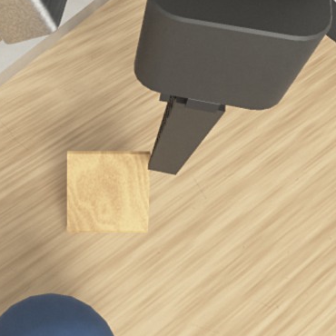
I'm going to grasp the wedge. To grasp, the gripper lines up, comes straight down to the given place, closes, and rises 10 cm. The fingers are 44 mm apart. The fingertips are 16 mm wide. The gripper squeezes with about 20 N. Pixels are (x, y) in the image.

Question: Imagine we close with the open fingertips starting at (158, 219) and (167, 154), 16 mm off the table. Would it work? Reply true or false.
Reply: false
